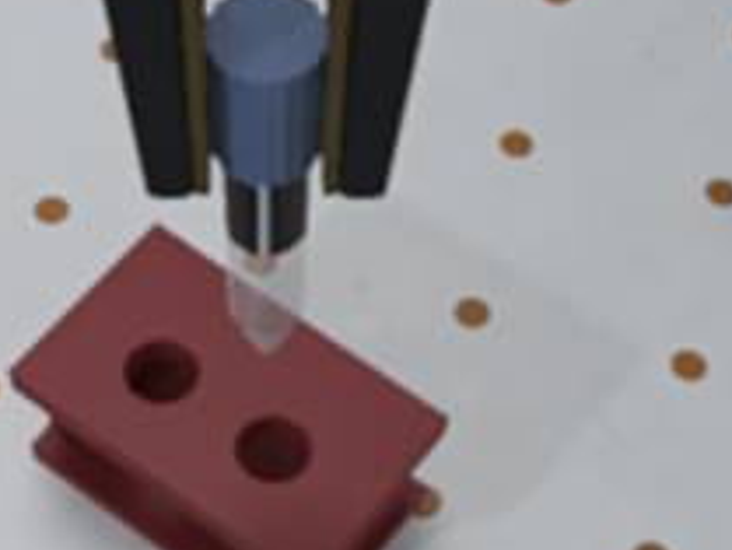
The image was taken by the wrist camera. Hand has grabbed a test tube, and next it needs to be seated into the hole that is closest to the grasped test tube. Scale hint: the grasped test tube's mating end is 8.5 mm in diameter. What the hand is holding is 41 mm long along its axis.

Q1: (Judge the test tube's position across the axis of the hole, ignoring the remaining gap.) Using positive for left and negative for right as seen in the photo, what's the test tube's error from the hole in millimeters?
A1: +1.4 mm

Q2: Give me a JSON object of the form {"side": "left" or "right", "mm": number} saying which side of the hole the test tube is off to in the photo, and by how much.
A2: {"side": "left", "mm": 1.4}

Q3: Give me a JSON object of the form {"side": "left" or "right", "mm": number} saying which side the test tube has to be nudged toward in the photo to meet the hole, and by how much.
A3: {"side": "right", "mm": 1.4}

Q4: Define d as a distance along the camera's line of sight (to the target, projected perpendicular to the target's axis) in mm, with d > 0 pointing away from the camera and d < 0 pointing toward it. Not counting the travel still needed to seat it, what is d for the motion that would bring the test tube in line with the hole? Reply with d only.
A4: 1.4

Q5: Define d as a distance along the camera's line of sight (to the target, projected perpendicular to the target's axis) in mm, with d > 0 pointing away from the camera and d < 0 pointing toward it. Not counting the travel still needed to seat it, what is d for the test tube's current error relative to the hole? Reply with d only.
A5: -1.4

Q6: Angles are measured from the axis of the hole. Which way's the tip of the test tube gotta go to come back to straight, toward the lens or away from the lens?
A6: Toward

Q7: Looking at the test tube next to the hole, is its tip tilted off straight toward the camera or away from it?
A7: Its tip is tilted off away from the camera.

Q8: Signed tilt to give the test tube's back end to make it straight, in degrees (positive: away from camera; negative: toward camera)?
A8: +2°
